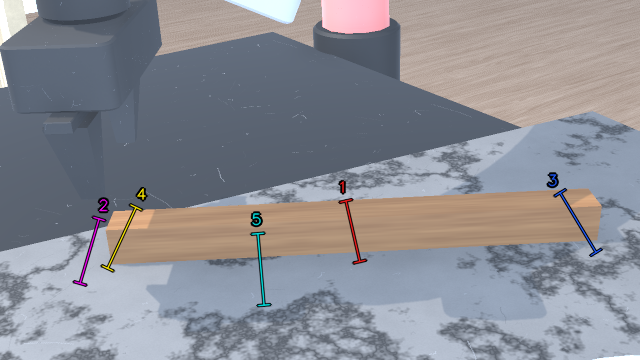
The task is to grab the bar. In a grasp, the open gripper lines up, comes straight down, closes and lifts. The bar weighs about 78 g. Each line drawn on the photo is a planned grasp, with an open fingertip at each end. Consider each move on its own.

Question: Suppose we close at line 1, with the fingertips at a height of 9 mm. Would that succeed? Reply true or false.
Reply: true

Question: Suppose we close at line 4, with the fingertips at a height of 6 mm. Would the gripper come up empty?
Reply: No

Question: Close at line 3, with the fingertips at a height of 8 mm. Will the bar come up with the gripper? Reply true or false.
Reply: true
